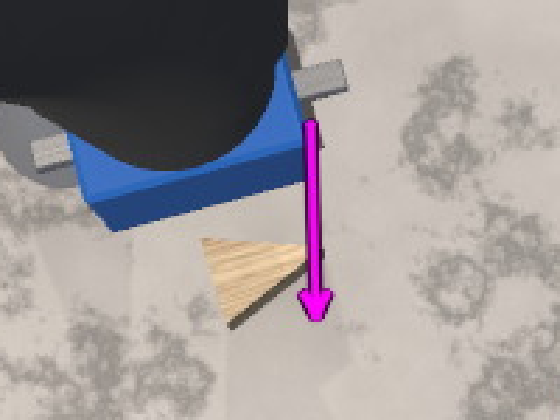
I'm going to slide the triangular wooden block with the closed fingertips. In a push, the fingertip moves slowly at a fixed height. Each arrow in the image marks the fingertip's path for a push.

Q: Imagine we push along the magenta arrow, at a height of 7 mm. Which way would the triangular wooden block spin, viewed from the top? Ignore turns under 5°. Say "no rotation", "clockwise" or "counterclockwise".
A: clockwise

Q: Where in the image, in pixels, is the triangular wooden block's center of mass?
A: (252, 274)

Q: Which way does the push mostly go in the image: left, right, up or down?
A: down
